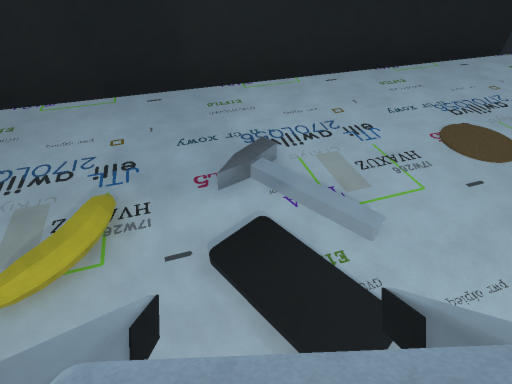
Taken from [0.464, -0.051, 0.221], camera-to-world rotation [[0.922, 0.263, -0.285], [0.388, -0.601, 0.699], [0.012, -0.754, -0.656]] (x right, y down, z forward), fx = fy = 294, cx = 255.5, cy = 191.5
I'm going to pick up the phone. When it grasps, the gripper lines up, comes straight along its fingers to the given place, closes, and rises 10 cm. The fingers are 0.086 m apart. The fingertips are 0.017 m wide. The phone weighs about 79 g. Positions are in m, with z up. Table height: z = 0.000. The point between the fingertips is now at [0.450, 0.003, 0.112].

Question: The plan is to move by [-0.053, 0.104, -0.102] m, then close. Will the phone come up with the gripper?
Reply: No.

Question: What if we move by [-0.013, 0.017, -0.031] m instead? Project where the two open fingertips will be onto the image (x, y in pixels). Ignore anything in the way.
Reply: [171, 306] and [340, 300]
